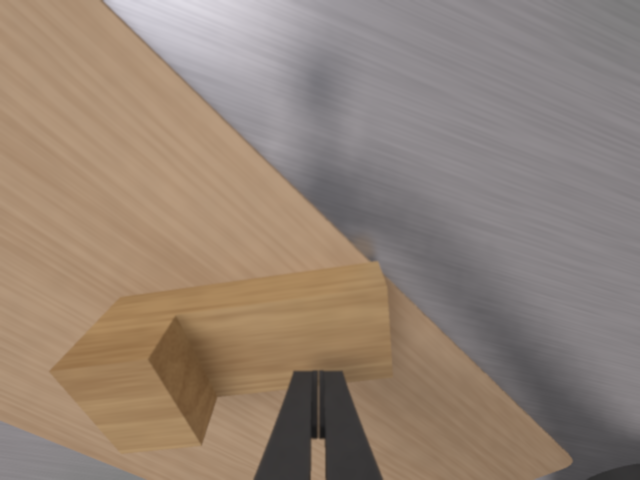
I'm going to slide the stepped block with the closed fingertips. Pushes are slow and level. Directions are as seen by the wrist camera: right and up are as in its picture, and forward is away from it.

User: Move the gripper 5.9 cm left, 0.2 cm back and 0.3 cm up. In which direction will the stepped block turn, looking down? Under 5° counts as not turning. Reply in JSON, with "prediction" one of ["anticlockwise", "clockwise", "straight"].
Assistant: {"prediction": "straight"}
